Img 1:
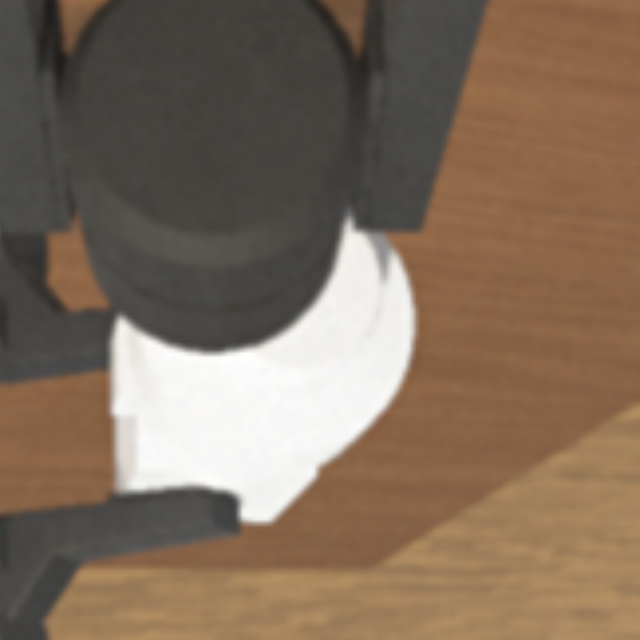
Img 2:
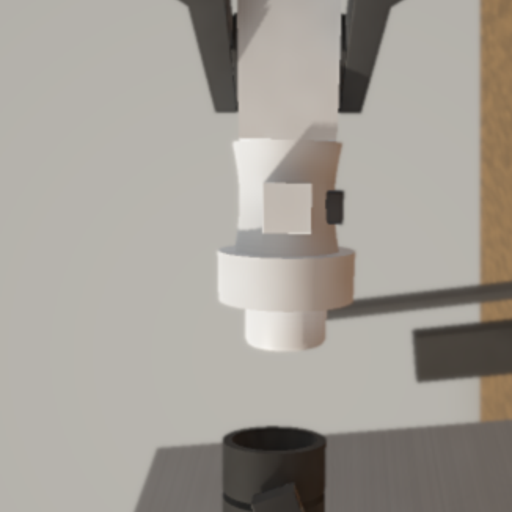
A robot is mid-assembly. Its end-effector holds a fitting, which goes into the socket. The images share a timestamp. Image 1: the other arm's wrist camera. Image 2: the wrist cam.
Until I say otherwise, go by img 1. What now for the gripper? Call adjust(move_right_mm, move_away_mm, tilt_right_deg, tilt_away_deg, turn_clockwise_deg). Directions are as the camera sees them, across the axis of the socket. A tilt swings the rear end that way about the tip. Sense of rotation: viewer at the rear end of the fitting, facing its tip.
adjust(-8.9, -3.1, 9, 1, 0)
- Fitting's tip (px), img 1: [297, 283]
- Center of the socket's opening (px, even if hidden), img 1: [213, 225]
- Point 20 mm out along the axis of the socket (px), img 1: [213, 299]
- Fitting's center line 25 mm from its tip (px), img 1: [254, 354]
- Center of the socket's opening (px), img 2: [274, 438]
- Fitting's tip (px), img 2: [285, 340]
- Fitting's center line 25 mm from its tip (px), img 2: [286, 236]
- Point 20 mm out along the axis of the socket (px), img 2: [275, 353]
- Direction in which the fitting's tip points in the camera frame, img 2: [-0.01, 0.96, 0.28]
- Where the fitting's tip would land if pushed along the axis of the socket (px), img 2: [284, 429]
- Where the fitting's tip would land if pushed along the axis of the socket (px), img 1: [310, 199]
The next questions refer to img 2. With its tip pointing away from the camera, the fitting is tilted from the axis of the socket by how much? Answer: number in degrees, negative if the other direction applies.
+9
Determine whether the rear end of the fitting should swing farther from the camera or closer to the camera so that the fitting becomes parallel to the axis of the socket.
Farther
